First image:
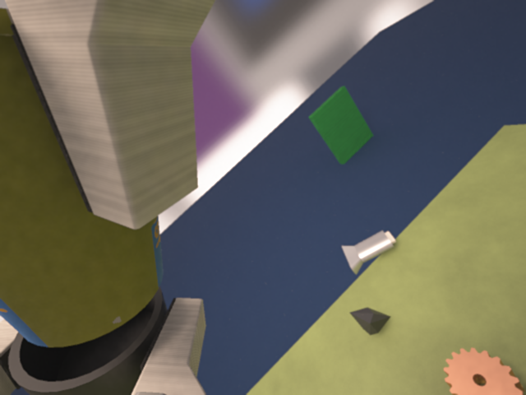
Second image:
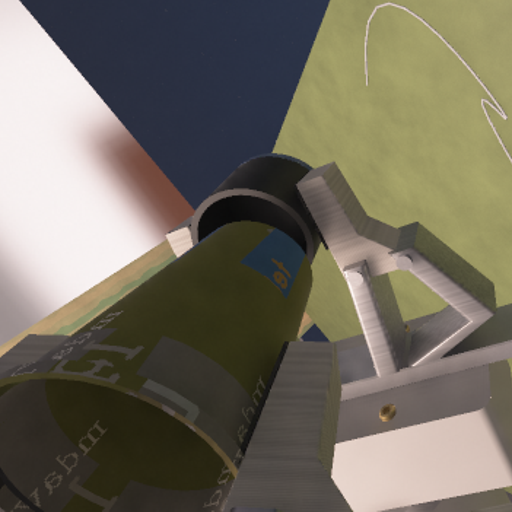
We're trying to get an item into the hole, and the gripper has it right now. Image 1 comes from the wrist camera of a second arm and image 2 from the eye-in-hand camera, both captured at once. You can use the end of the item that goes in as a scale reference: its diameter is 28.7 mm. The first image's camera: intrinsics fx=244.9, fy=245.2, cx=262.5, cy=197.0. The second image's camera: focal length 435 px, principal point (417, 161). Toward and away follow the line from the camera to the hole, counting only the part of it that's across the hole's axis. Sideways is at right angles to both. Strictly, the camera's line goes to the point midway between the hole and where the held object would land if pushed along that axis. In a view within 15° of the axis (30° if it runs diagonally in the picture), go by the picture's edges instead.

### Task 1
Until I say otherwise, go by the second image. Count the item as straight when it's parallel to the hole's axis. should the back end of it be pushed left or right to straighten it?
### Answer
right
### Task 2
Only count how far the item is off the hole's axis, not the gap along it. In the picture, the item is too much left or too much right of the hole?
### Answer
Too much right
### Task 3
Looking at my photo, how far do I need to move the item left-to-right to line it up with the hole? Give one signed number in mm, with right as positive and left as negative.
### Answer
-4.8 mm
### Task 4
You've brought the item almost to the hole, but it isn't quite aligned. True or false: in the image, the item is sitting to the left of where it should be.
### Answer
False
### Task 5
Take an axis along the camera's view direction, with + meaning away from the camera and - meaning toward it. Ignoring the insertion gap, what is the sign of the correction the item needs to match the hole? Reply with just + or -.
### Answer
+
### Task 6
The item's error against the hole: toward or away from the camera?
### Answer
Toward
